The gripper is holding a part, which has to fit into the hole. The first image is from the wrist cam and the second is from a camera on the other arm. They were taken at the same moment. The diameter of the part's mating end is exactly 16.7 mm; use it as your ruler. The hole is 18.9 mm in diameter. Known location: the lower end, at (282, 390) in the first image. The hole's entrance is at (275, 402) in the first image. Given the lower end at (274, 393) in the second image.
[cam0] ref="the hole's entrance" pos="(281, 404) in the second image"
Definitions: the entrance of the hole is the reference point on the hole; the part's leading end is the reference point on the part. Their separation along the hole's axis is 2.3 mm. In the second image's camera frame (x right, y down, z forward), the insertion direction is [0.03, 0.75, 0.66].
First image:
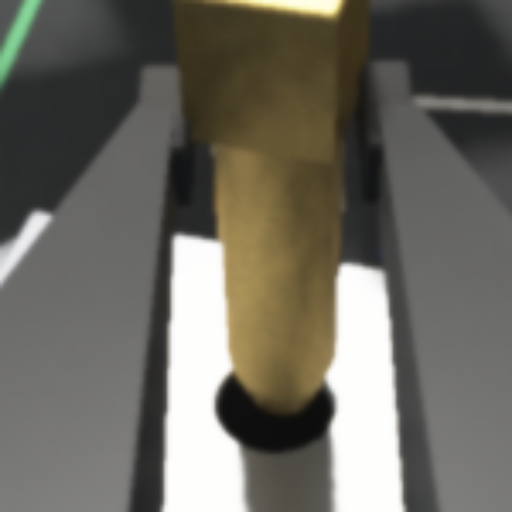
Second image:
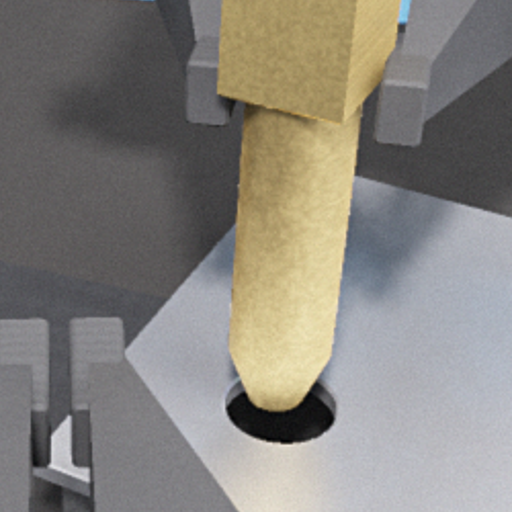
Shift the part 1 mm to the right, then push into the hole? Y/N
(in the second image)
Yes. It's already straight, so go ahead.
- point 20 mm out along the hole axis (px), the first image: (272, 312)
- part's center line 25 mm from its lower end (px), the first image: (281, 279)
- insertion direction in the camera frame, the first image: [0.03, 0.77, 0.64]
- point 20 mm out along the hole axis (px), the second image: (291, 309)
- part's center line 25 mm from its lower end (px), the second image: (287, 269)
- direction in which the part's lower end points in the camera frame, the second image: [0.02, 0.77, 0.63]
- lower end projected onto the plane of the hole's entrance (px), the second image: (273, 404)
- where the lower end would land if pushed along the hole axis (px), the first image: (283, 400)
